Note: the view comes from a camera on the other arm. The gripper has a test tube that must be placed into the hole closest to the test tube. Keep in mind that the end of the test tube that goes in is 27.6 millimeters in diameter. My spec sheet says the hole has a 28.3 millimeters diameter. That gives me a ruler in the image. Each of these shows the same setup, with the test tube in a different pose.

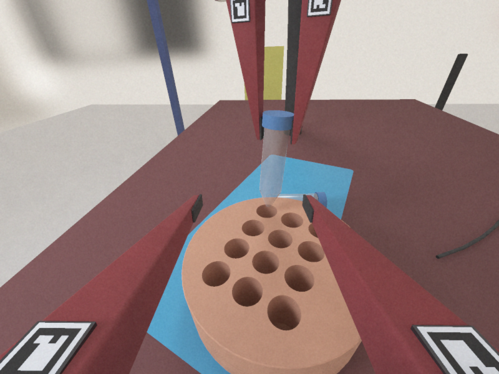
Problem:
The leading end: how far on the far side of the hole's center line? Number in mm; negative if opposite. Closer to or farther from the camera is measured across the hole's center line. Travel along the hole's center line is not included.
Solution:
0

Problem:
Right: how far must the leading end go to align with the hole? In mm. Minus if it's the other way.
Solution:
-2

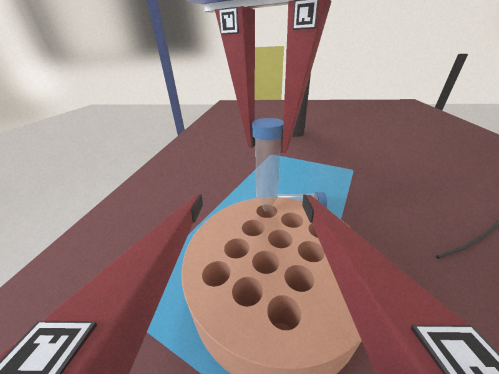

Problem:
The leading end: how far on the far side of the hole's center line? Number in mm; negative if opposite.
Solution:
0

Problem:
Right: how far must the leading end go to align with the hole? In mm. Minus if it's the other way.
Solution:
0

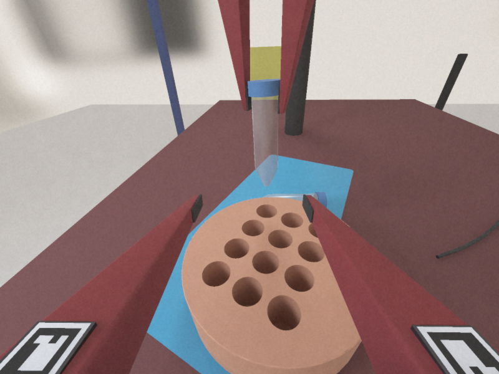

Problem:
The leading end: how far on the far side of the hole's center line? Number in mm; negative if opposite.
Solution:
3

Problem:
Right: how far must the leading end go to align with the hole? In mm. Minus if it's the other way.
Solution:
0

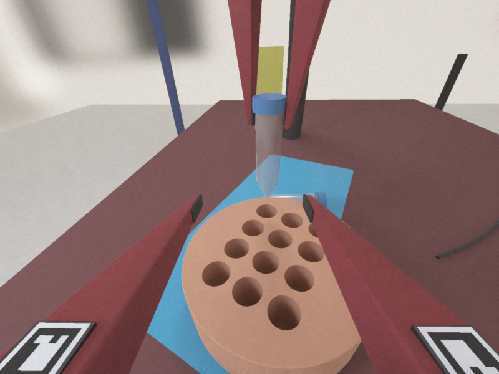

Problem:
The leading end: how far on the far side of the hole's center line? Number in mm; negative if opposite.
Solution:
-3

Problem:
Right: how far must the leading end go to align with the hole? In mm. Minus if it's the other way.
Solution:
-1

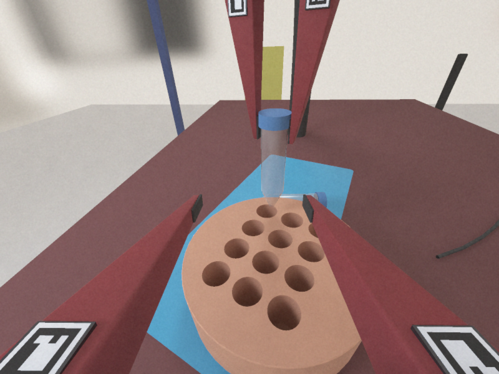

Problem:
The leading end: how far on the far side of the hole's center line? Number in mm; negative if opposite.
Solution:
-2

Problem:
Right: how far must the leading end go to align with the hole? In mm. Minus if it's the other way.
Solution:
-7

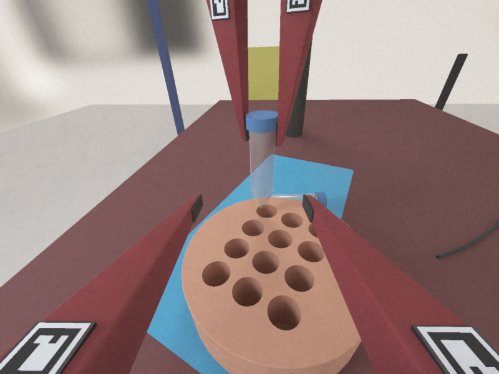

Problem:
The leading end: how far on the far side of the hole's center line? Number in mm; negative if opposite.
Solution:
-4

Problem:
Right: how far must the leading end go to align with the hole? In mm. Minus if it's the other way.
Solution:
6

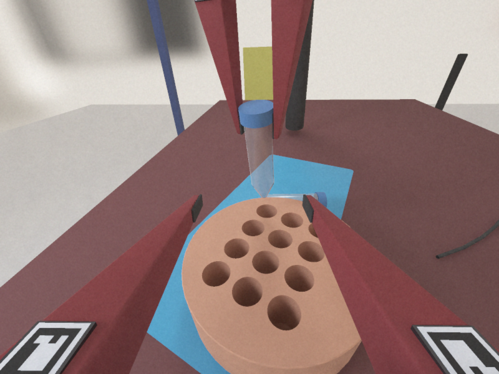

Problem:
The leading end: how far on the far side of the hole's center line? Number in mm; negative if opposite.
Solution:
1

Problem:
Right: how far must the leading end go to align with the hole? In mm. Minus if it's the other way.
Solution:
4

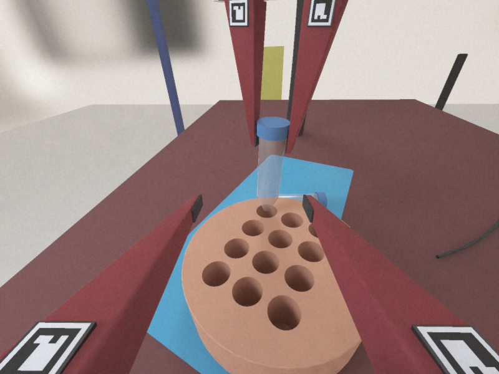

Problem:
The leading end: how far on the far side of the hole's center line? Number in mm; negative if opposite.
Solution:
-2

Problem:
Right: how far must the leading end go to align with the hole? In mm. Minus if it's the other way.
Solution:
0
